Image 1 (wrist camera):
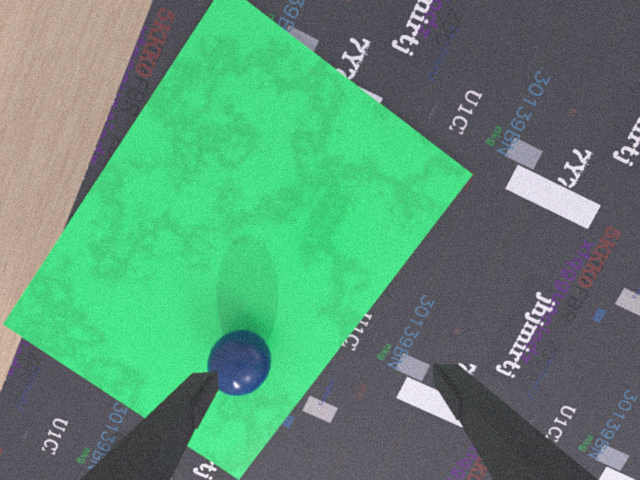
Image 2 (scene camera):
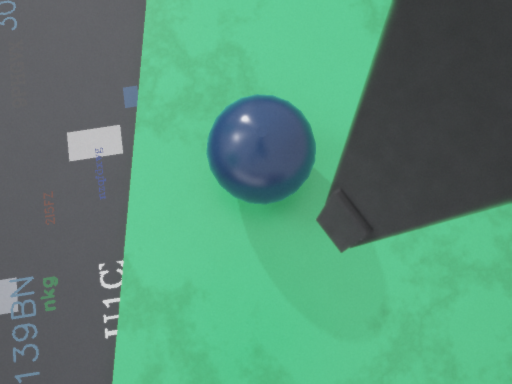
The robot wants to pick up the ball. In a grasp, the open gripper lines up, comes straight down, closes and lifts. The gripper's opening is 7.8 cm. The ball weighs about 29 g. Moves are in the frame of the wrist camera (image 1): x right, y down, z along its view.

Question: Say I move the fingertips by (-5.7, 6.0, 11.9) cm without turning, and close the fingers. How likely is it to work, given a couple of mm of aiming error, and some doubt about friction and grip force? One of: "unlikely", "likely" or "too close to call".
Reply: unlikely
